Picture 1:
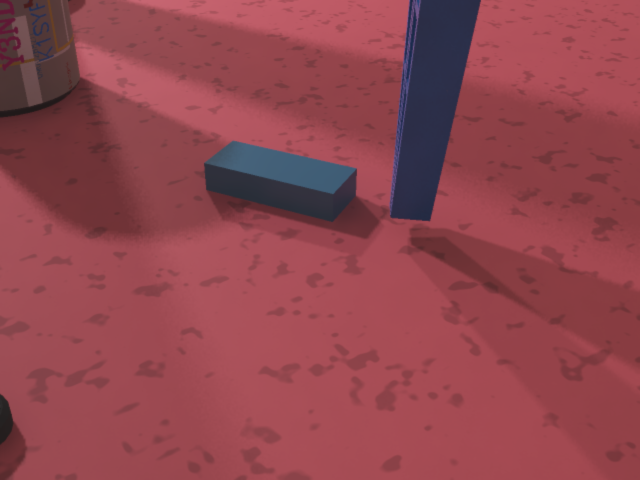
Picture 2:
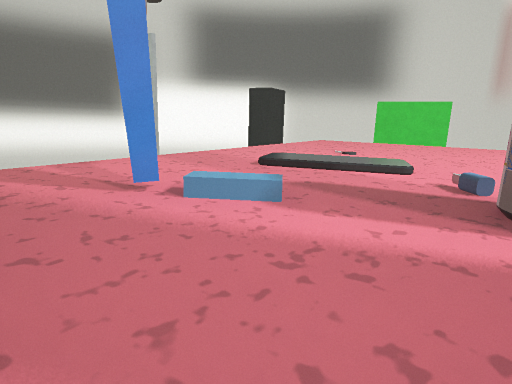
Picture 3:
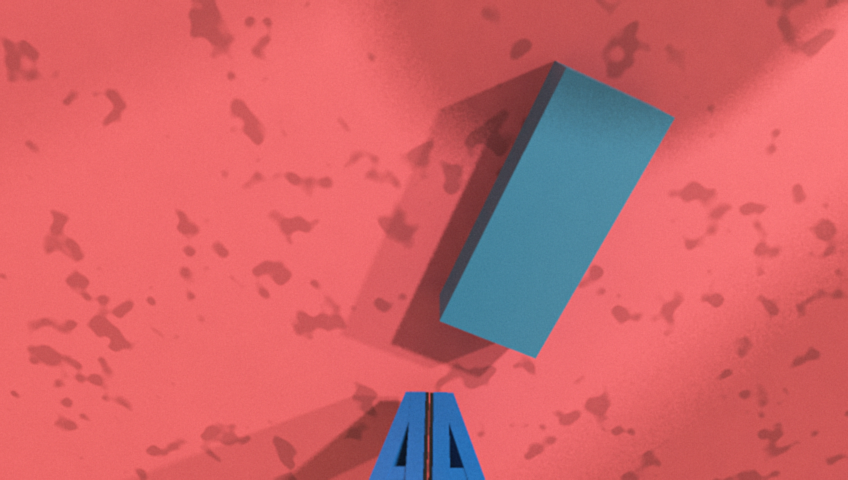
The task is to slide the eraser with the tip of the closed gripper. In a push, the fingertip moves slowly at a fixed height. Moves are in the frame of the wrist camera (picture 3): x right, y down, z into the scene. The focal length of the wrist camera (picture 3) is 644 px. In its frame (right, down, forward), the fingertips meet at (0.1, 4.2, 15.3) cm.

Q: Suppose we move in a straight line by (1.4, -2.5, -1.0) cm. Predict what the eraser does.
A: It slides along with almost no turn.

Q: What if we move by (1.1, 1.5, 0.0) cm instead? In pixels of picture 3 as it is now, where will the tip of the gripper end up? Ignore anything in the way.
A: (474, 479)
